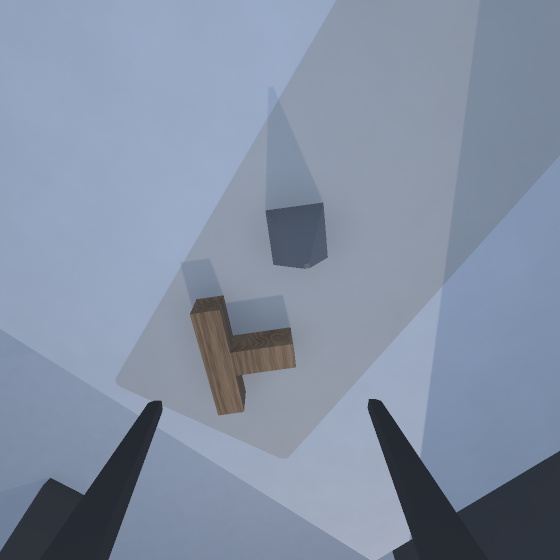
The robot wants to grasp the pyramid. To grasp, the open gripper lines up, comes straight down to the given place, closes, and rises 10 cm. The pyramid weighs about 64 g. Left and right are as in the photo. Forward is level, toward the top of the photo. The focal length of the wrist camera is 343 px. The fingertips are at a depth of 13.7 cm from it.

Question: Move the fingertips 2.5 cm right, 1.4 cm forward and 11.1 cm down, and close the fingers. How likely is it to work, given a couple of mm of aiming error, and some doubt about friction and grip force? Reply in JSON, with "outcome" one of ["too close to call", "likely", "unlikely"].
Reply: {"outcome": "too close to call"}

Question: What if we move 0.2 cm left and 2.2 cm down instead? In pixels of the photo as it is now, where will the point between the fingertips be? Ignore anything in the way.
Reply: (261, 369)

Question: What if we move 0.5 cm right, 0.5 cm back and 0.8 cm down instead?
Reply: (278, 398)

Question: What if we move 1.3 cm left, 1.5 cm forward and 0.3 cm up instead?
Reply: (231, 379)

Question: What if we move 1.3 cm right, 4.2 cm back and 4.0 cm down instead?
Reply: (291, 411)
